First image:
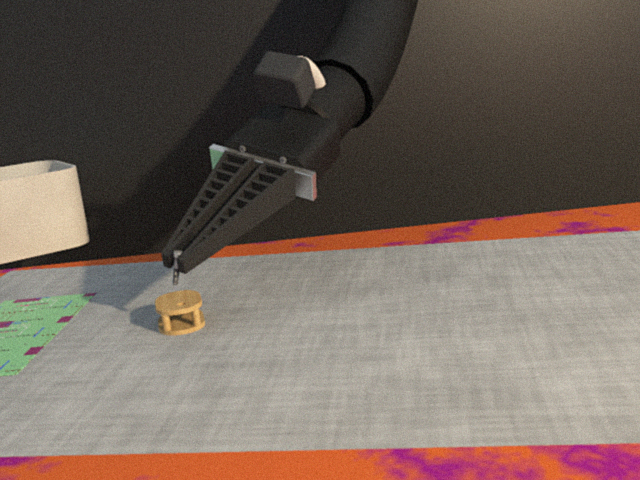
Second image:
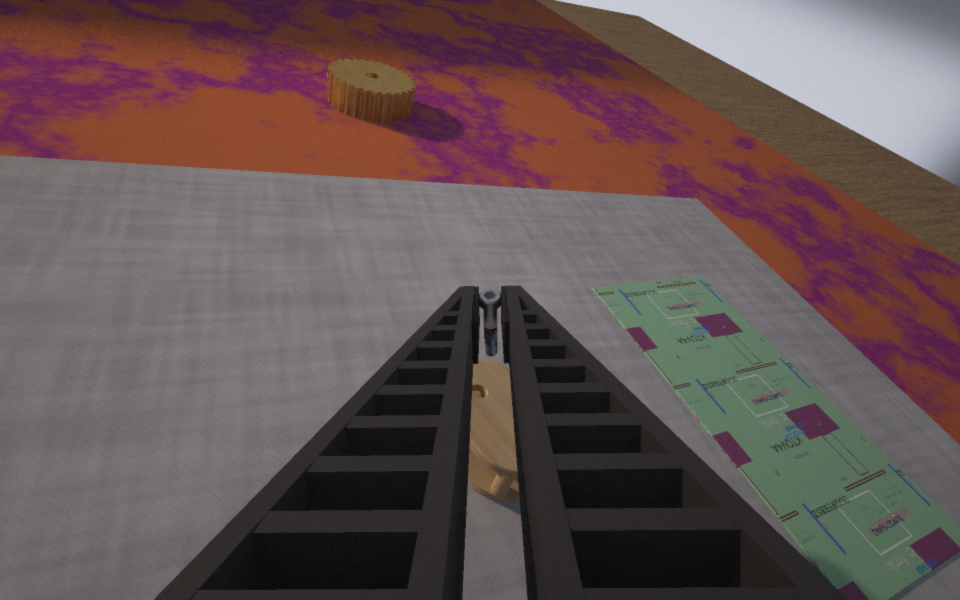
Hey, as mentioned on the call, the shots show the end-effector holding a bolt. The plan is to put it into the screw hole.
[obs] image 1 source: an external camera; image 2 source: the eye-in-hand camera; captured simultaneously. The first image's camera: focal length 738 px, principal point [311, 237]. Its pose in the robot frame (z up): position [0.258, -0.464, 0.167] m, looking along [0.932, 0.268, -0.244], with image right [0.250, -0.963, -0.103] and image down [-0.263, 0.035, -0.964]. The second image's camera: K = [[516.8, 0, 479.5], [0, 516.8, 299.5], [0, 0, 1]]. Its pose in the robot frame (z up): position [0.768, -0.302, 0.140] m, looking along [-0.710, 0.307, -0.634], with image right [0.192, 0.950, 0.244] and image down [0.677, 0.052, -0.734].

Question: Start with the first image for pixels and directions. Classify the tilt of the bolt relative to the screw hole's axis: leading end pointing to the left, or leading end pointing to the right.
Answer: Left
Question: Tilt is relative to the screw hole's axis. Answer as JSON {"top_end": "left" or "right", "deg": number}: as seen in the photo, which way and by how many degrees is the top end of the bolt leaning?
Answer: {"top_end": "right", "deg": 12.6}
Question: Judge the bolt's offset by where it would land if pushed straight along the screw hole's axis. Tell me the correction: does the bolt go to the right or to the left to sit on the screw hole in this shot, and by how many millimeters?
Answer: To the right, 2.0 millimeters
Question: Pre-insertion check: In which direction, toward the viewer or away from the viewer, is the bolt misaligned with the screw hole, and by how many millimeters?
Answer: Toward the viewer, 2.6 mm
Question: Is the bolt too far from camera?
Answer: No
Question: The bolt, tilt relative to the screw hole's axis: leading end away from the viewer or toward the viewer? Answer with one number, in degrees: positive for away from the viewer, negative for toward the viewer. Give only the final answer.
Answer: 9.3
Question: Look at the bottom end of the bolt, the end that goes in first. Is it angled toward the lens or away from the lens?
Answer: away
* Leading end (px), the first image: [175, 284]
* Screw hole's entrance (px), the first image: [181, 303]
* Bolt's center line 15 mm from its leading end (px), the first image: [177, 262]
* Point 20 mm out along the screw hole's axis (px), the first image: [176, 274]
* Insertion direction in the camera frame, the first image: [0.10, 0.96, 0.24]
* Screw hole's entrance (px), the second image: [479, 391]
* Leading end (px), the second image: [490, 352]
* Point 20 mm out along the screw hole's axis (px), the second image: [496, 348]
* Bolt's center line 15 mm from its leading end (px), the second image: [490, 315]
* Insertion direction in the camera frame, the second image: [-0.24, 0.73, 0.63]
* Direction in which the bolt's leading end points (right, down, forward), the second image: [0.02, 0.75, 0.66]
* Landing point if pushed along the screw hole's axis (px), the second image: [478, 383]
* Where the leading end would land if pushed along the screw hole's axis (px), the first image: [178, 305]
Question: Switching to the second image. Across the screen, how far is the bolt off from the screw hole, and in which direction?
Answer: 1.0 mm to the left
